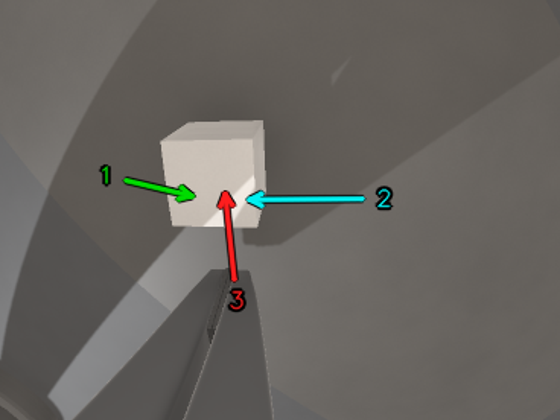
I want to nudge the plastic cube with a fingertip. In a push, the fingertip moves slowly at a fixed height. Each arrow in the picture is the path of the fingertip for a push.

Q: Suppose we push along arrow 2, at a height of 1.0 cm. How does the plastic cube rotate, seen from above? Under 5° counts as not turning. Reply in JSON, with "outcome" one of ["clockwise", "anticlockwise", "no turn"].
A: {"outcome": "clockwise"}
